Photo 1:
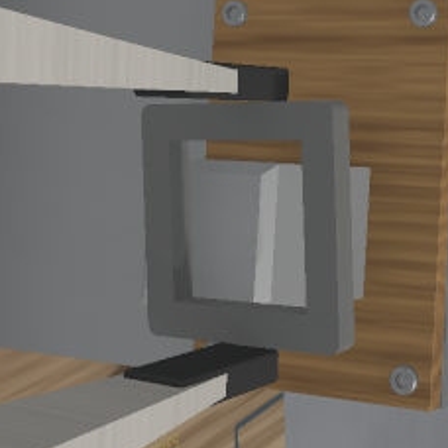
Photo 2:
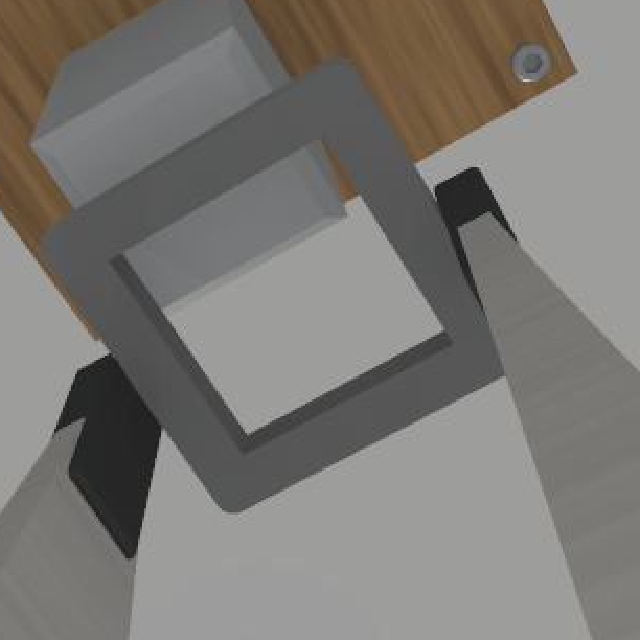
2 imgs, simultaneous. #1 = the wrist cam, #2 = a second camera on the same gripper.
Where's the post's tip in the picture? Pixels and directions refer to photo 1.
(201, 236)

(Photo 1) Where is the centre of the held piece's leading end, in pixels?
(253, 220)

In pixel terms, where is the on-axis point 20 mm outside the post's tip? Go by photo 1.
(126, 241)

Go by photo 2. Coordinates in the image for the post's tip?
(192, 187)

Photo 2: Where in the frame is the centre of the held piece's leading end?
(284, 286)

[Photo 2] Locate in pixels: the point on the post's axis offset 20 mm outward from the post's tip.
(194, 266)

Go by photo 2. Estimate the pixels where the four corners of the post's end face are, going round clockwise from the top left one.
(53, 156), (227, 56), (325, 217), (160, 310)

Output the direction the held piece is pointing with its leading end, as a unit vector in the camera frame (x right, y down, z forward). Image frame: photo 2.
[0.06, -0.27, 0.96]

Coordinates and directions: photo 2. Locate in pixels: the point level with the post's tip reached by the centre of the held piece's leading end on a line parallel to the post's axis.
(280, 264)

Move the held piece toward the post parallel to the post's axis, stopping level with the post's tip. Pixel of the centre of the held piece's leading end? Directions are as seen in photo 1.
(270, 219)

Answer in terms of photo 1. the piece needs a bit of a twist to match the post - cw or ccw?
cw

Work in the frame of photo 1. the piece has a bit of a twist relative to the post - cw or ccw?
ccw

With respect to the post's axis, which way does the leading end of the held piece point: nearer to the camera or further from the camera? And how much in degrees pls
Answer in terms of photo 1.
nearer, 8.4 degrees

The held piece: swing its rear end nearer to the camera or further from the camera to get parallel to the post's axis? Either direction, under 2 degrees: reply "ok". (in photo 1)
nearer

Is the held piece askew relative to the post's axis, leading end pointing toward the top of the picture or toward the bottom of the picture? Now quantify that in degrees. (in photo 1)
up, 4.7 degrees

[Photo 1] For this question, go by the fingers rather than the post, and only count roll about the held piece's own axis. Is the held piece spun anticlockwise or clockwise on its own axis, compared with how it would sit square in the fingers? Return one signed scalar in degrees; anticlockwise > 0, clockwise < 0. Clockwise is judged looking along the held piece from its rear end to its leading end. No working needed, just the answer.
2.8

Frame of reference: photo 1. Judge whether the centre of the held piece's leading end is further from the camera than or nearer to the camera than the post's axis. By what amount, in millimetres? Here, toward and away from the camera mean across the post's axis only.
nearer, 13.3 mm

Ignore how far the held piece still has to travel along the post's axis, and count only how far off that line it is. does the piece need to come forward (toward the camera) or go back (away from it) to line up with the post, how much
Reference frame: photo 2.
forward, 10.3 mm
